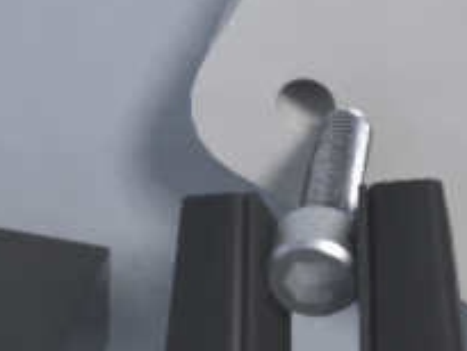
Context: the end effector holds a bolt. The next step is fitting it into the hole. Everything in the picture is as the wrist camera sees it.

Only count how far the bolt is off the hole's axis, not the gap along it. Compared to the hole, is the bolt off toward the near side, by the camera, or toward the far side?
Toward the far side, 1.0 mm.
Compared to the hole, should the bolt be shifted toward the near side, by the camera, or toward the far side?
Toward the near side, 1.0 mm.
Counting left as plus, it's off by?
-5.0 mm
